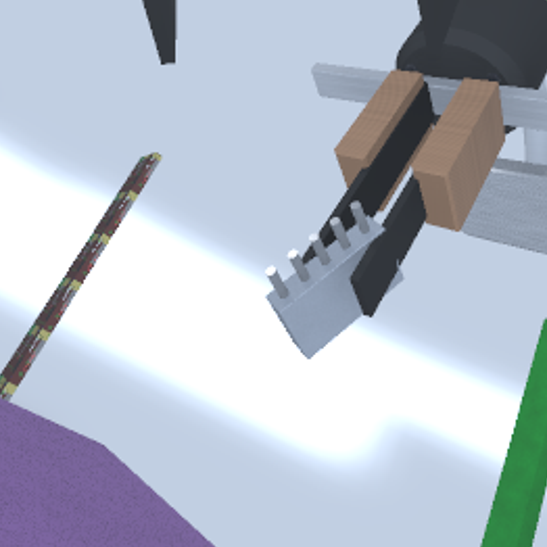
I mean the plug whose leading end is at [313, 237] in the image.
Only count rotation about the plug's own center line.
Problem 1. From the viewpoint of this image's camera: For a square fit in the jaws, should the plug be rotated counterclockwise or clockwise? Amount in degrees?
Counterclockwise, 23°
